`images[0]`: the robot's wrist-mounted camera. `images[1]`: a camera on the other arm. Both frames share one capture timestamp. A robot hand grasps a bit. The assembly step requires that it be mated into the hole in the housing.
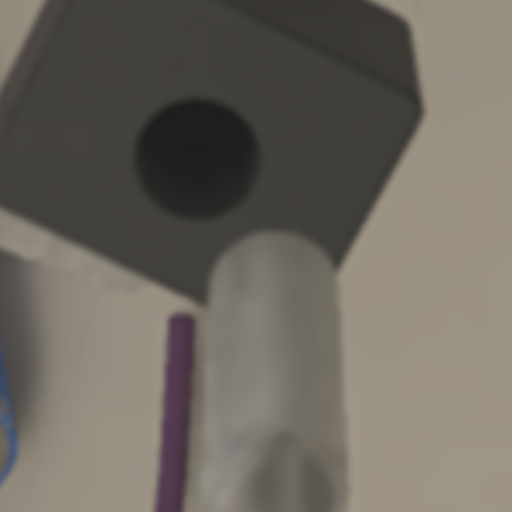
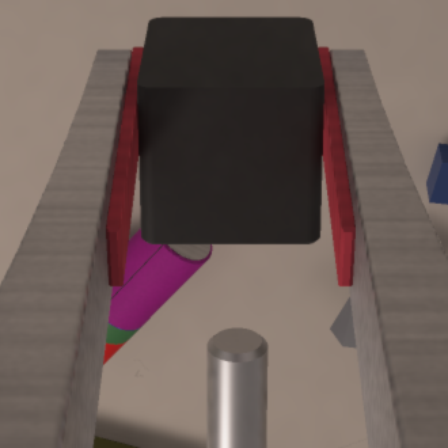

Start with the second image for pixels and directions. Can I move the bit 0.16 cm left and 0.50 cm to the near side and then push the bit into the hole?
Yes. It's already straight, so go ahead.
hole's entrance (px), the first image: (197, 159)
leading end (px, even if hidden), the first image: (274, 289)
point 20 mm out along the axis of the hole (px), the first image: (193, 257)
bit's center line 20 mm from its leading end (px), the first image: (274, 409)
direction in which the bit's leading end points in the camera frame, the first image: [0.00, -0.45, 0.89]
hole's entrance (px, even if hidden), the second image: (225, 197)
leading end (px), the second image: (237, 340)
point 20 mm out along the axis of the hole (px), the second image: (225, 337)
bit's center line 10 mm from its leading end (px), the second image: (237, 404)
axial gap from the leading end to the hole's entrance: 2.35 cm
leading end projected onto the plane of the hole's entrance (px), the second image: (237, 180)
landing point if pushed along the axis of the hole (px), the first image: (271, 171)
